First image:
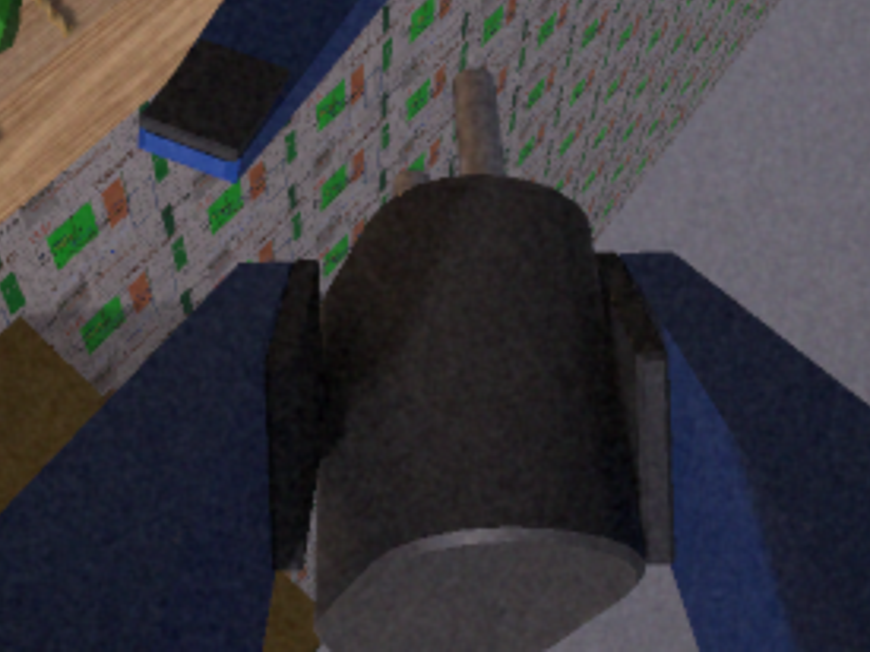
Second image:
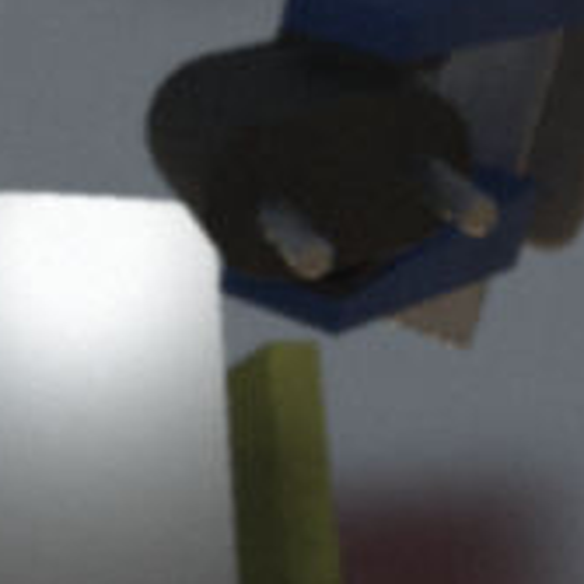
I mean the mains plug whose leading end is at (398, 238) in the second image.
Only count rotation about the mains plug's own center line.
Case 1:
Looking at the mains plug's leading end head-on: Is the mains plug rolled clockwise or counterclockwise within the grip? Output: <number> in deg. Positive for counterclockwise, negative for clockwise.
+21
